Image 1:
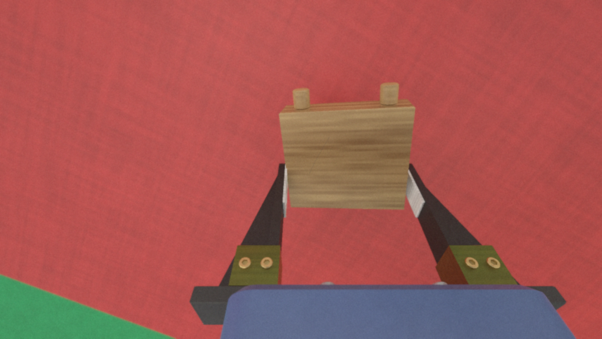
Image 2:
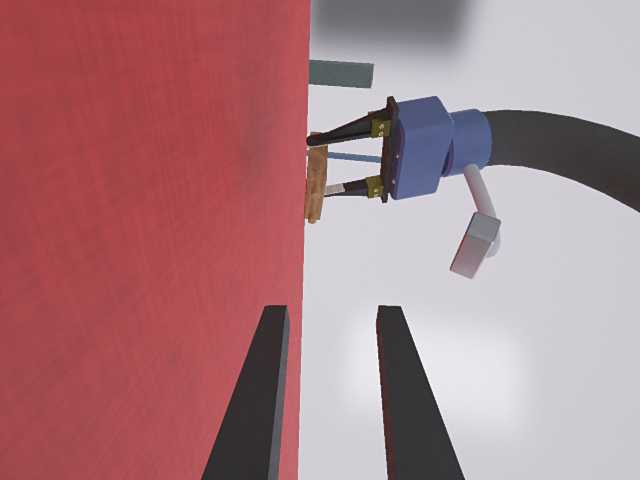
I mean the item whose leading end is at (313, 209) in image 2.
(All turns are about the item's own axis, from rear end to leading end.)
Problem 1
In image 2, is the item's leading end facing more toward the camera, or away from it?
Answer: toward

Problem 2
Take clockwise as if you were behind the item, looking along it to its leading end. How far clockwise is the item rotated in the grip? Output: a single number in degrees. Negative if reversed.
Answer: -9
